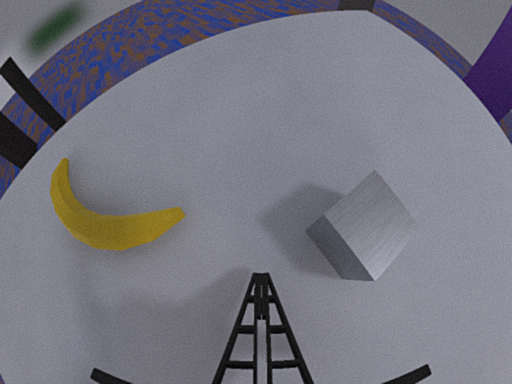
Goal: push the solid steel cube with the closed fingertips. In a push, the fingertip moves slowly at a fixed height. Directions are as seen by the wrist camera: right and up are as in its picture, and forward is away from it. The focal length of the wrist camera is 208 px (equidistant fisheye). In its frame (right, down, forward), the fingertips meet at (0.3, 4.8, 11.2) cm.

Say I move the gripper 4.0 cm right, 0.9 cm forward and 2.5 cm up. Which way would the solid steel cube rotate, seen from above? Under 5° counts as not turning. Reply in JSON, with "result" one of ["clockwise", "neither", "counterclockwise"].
{"result": "clockwise"}

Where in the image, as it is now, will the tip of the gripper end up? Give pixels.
(326, 228)

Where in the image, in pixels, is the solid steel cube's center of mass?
(359, 229)

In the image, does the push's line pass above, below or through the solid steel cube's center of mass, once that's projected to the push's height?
Above it
